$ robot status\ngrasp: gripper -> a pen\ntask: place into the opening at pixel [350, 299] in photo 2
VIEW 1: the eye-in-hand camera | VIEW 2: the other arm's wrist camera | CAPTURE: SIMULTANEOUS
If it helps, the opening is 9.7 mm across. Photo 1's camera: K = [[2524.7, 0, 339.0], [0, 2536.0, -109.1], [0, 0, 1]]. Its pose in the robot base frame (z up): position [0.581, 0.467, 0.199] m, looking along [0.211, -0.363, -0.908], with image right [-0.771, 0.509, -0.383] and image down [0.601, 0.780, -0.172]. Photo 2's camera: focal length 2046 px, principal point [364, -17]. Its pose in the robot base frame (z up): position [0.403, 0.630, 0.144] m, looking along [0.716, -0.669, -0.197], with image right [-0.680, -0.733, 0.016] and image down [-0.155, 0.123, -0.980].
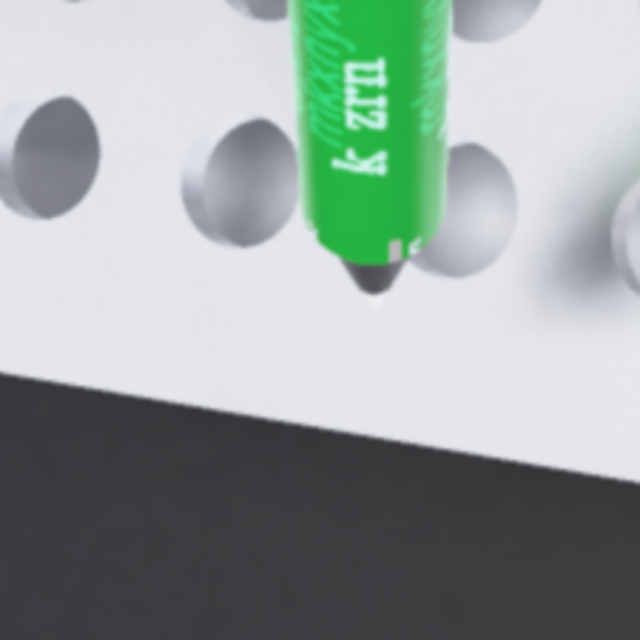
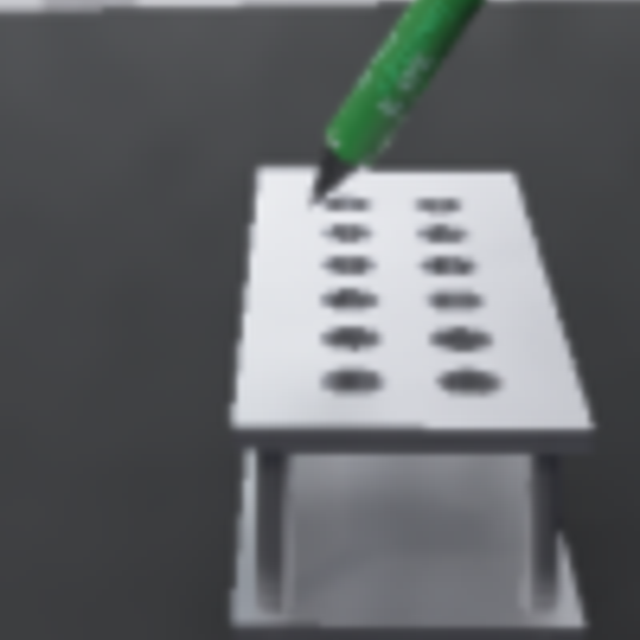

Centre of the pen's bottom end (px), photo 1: [374, 300]
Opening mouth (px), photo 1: [452, 208]
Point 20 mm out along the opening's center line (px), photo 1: [342, 189]
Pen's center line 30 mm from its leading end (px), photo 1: [370, 39]
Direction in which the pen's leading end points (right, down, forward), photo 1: [0.02, 0.60, 0.80]
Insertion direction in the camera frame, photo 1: [0.38, 0.17, 0.91]
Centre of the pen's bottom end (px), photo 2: [308, 207]
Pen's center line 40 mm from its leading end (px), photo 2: [442, 10]
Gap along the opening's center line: 15 mm
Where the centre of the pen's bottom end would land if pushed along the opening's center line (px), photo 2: [307, 302]
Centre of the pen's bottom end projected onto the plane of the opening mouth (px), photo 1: [457, 306]
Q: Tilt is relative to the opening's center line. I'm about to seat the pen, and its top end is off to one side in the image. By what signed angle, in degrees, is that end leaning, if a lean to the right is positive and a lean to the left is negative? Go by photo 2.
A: 28.9°
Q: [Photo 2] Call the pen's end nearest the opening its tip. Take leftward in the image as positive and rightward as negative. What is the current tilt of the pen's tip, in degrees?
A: 28.9°
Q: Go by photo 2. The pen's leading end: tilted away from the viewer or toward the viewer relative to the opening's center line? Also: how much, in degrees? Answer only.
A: Away, 17.1 deg
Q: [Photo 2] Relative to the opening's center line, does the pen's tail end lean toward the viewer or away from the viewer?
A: Toward
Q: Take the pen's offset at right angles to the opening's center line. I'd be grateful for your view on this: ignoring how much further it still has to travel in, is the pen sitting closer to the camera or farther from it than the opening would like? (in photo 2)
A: closer
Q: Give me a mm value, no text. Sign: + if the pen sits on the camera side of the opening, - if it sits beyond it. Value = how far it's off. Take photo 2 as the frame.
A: 1
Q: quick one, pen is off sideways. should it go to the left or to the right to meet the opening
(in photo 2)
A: to the right
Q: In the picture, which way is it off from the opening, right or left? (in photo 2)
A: left
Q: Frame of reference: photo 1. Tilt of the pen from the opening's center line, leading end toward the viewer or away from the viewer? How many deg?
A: Away, 17.8 deg
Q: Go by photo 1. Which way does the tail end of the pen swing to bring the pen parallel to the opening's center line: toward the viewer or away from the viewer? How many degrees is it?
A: Away, 17.8 deg
